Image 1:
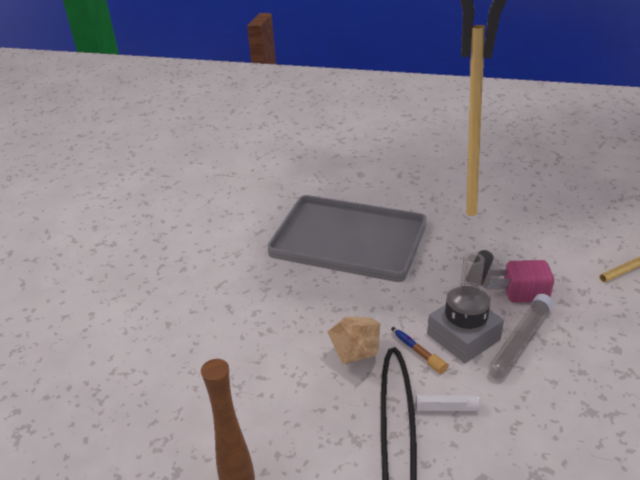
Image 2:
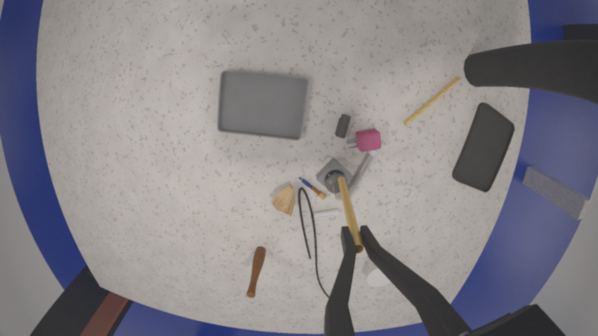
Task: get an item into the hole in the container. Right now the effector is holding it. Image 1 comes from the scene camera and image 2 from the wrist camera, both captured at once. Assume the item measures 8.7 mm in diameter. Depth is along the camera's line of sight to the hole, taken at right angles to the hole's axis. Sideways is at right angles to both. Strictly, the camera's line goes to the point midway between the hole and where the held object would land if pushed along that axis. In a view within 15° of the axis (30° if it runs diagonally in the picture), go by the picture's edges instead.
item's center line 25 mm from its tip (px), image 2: [343, 186]
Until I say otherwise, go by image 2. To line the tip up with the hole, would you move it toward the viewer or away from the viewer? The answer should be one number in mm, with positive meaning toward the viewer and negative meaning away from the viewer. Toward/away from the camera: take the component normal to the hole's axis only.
-33.7
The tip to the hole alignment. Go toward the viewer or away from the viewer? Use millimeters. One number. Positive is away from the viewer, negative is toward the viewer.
33.7
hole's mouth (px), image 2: [340, 196]
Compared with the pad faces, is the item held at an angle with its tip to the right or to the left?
right
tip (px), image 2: [341, 179]
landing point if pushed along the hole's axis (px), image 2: [339, 174]
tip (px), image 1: [471, 213]
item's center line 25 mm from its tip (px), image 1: [472, 185]
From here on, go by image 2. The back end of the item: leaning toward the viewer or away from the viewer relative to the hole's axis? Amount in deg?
toward, 5°
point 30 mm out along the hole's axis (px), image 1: [478, 227]
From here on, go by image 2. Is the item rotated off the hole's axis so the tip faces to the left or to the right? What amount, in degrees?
right, 2°
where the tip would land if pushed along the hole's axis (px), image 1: [469, 232]
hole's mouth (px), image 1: [473, 258]
